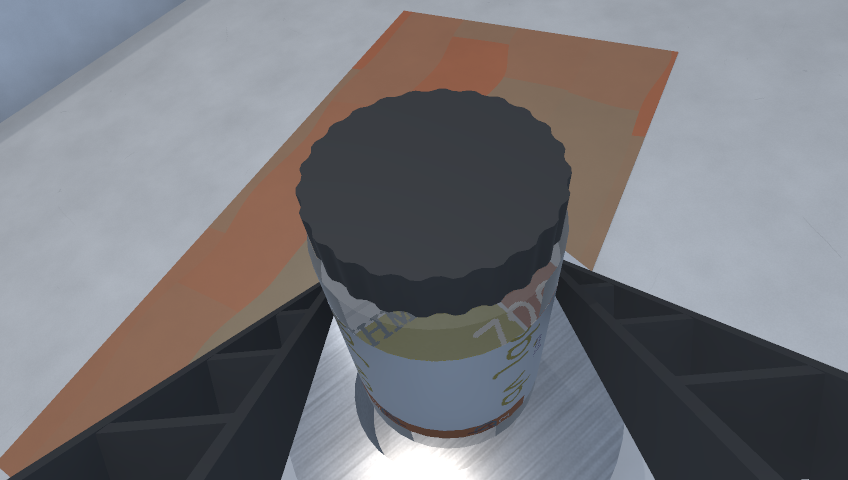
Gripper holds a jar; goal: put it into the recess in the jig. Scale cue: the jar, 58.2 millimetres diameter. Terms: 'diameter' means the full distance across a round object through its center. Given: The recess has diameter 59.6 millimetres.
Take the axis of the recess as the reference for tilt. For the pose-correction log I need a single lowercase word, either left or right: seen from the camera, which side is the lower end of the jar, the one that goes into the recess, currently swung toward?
left

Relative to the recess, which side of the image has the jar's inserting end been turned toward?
Left

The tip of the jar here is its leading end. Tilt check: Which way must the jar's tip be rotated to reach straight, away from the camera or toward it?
The tip must be rotated 2.2° away from the camera.

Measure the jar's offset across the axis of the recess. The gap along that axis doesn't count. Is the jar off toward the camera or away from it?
away

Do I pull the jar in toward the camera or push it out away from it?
Pull it in toward the camera, 2.0 mm.

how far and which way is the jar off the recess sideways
6.0 mm right
